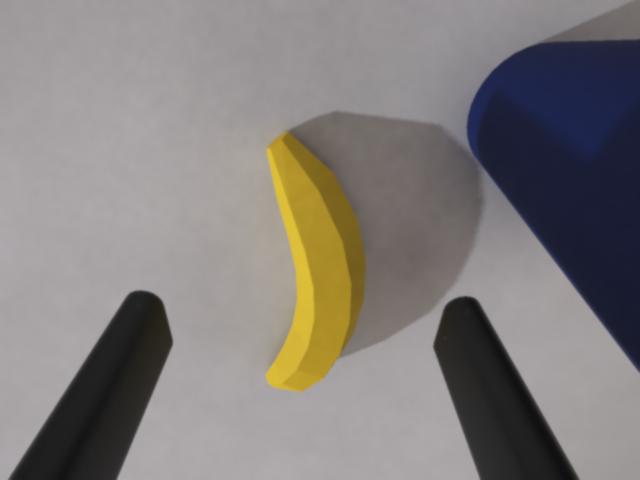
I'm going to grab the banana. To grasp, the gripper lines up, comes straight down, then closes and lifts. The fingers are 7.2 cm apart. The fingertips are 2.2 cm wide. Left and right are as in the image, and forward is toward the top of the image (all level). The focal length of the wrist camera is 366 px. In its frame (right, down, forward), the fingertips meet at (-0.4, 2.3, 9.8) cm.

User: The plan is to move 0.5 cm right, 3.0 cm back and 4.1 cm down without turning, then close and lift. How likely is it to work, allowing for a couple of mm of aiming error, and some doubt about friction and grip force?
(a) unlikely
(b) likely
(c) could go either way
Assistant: c

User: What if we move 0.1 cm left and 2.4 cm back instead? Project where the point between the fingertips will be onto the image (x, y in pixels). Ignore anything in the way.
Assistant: (302, 382)

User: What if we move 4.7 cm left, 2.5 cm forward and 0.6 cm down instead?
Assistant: (109, 233)

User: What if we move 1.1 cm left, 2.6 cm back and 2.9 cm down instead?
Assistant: (278, 319)

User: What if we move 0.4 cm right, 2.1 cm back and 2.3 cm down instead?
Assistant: (319, 320)

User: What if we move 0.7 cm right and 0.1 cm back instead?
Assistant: (332, 327)

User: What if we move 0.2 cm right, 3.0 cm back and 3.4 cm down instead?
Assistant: (314, 318)

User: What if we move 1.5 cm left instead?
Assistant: (250, 325)

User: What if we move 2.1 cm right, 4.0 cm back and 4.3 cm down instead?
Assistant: (358, 318)
